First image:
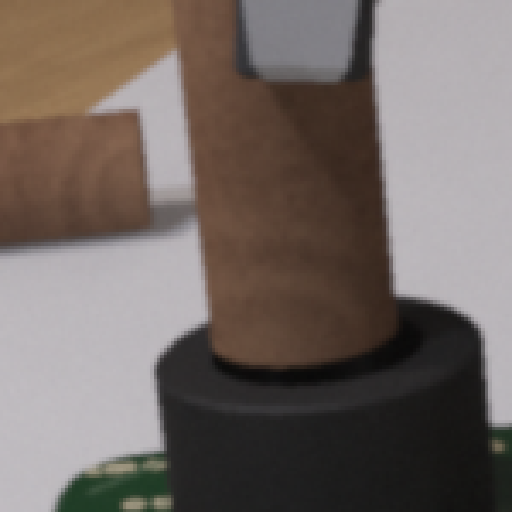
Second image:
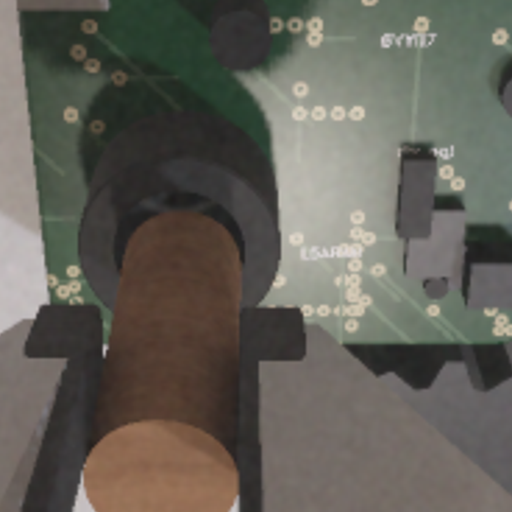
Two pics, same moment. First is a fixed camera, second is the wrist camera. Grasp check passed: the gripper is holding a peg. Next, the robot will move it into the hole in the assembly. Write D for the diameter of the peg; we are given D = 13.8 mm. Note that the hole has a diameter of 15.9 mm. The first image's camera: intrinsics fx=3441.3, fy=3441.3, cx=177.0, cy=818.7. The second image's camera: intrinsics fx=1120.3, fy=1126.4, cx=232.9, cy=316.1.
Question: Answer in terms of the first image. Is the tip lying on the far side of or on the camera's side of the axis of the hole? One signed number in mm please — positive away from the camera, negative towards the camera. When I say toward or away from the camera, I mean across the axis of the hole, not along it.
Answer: 0
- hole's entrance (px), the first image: (317, 347)
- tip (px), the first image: (304, 332)
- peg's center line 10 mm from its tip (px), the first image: (290, 201)
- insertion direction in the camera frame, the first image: [0.12, 0.88, 0.45]
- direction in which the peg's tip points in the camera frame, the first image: [0.12, 0.88, 0.45]
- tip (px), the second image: (182, 263)
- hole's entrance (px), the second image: (179, 251)
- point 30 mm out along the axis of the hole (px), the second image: (164, 398)
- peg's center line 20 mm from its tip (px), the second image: (173, 356)
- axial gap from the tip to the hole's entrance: 1 mm
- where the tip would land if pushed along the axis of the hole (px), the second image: (182, 257)
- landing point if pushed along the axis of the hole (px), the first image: (306, 350)
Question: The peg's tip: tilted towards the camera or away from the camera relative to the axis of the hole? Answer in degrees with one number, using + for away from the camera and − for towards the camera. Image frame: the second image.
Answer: 0
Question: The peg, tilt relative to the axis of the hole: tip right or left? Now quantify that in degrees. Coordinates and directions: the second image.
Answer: 0°
